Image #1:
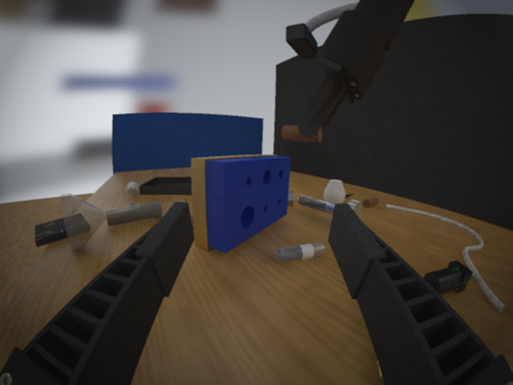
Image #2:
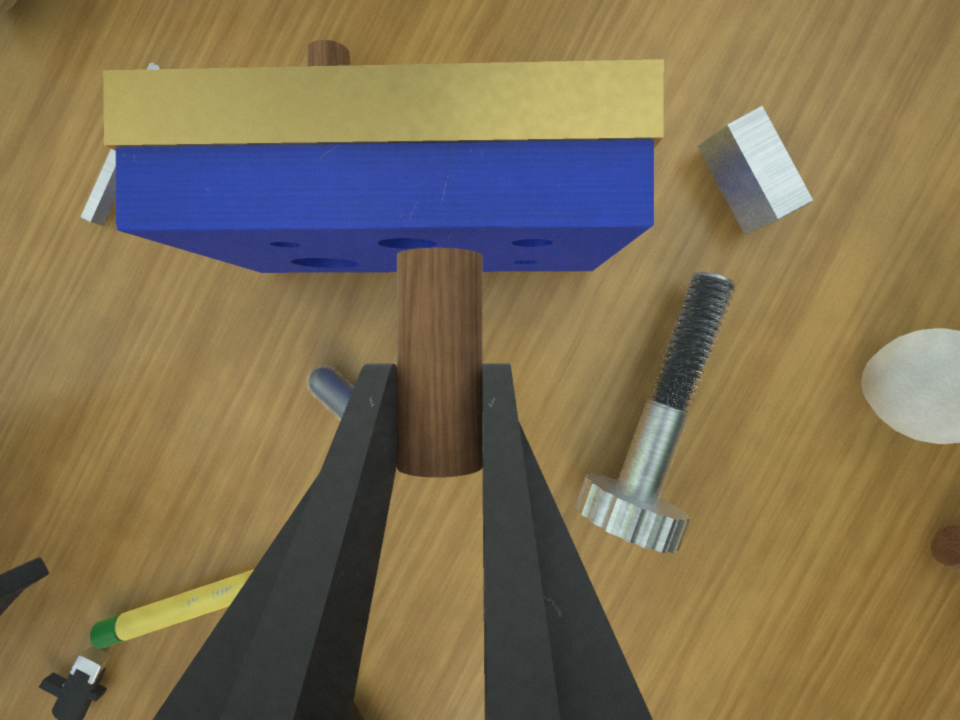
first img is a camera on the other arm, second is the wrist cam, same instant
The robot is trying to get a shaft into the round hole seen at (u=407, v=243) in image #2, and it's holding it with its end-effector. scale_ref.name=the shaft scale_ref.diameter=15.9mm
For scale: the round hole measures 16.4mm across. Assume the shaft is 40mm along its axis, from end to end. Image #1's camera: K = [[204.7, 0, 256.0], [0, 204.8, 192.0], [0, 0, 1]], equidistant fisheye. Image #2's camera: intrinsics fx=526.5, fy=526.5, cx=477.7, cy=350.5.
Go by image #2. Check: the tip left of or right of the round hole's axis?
right

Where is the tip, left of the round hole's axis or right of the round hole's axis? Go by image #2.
right

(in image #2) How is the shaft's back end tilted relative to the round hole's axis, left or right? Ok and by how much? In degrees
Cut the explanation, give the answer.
0°

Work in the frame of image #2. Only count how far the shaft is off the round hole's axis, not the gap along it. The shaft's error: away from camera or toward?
Toward the camera.

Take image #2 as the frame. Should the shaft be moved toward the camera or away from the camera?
away from the camera
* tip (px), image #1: (284, 133)
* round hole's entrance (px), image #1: (267, 177)
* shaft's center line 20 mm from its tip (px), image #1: (302, 133)
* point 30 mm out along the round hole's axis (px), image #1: (293, 181)
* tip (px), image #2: (439, 255)
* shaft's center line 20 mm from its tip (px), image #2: (440, 362)
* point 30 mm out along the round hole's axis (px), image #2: (407, 351)
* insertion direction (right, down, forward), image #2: [0.00, -1.00, -0.02]
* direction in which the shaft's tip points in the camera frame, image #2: [0.00, -1.00, 0.00]
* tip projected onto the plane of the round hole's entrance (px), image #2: (439, 194)
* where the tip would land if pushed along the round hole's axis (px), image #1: (275, 132)

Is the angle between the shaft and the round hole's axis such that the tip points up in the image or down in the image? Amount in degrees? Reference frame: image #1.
1° down
